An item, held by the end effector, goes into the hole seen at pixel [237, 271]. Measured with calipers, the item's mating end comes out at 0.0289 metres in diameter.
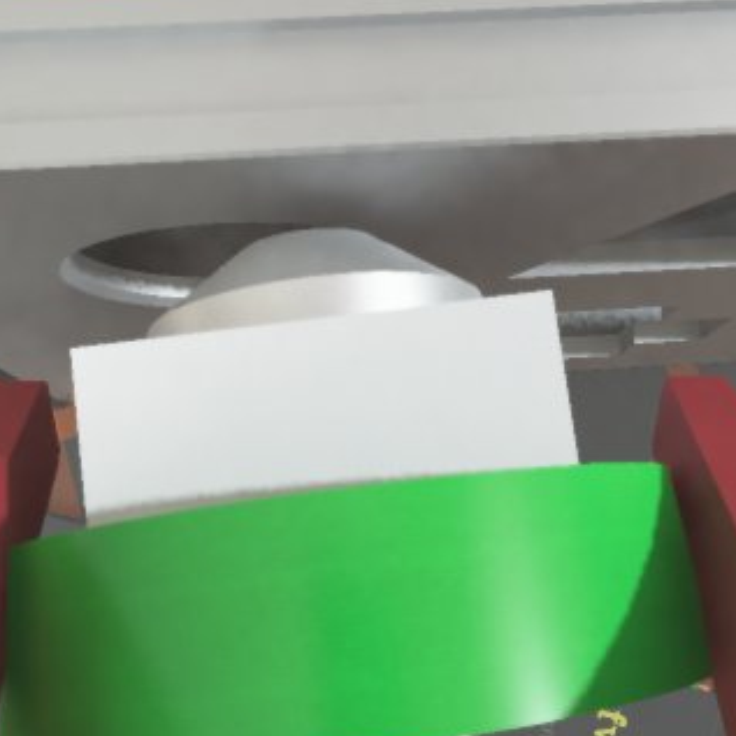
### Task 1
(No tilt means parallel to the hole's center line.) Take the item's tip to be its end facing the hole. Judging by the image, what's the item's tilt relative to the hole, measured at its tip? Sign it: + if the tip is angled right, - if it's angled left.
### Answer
-4°
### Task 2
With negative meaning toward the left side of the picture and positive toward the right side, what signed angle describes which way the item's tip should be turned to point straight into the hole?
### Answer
+4°
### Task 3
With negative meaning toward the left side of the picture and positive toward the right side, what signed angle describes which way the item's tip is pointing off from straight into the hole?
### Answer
-4°
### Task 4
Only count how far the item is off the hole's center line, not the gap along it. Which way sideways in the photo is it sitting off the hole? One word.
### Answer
right
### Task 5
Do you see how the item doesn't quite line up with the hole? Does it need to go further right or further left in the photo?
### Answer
It needs to go further left.
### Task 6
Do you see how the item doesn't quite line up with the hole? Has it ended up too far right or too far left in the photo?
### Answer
It's ended up too far right.
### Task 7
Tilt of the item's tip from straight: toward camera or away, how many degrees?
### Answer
Away, 2°
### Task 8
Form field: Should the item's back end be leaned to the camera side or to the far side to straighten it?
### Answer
The back end should be leaned 2° to the far side.
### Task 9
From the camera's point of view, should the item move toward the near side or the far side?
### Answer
Toward the far side.
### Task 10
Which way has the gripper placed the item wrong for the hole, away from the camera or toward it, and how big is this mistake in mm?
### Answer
Toward the camera, 18 mm.
